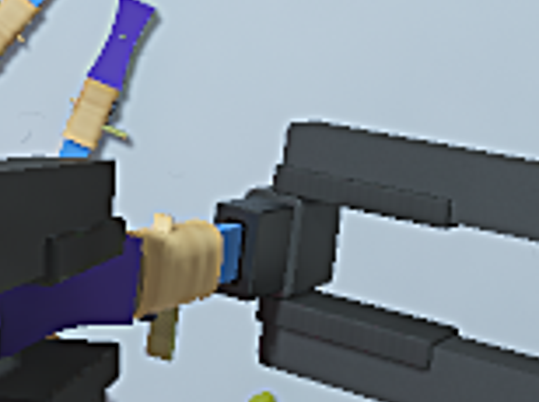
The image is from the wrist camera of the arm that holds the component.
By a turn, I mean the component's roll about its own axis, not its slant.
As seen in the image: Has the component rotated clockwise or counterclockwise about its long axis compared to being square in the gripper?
clockwise
